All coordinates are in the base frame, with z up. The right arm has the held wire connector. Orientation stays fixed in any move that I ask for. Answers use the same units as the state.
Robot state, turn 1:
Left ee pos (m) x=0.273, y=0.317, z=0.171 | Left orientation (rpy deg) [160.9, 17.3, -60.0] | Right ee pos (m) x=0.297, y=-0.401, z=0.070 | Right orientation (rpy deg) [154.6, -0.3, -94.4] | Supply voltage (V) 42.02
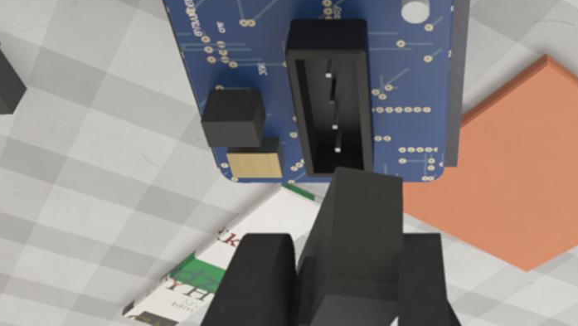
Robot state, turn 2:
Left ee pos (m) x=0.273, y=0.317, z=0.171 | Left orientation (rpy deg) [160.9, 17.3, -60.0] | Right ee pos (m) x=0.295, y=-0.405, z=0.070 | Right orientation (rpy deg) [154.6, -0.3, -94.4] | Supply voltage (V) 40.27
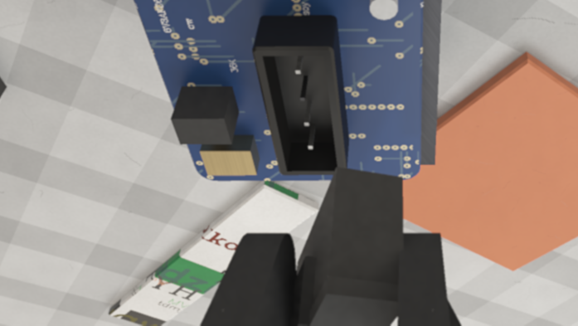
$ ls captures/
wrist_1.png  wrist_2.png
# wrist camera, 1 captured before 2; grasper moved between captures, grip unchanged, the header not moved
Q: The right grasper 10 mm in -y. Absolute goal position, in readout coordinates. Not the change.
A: x=0.295, y=-0.415, z=0.070
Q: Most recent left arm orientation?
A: [160.9, 17.3, -60.0]
